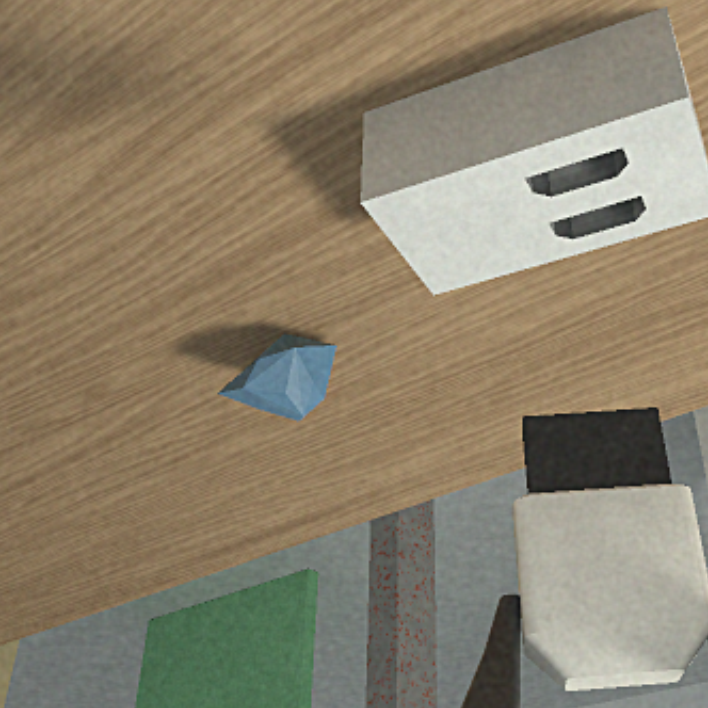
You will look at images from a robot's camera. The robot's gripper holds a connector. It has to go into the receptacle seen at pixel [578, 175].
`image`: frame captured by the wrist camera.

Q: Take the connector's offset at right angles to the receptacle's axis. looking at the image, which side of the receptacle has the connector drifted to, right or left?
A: left
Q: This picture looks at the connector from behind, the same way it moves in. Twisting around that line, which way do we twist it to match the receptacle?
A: Counterclockwise.
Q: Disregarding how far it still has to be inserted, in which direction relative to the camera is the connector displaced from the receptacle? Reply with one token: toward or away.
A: toward
